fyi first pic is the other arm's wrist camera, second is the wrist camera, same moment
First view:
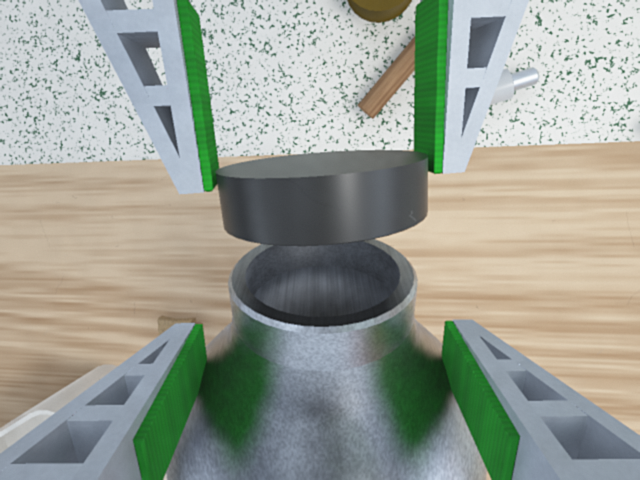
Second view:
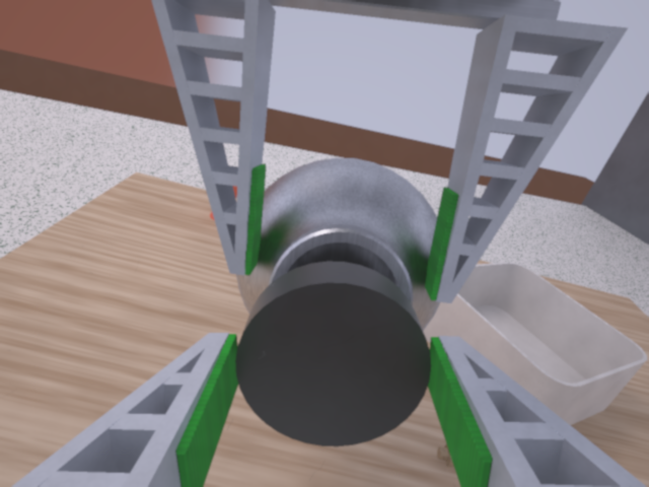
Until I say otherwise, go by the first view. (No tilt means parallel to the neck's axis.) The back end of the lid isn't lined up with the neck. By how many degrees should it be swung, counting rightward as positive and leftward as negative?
+3°
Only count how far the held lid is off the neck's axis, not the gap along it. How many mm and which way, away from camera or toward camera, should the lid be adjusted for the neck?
8 mm toward the camera.
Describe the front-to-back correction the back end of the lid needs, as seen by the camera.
Leaning toward the camera
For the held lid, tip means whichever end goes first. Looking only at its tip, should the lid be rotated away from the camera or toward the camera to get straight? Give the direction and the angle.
Away from the camera, 9°
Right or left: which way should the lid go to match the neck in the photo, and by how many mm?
Left, 1 mm
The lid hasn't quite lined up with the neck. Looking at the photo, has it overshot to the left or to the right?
It has overshot to the right.
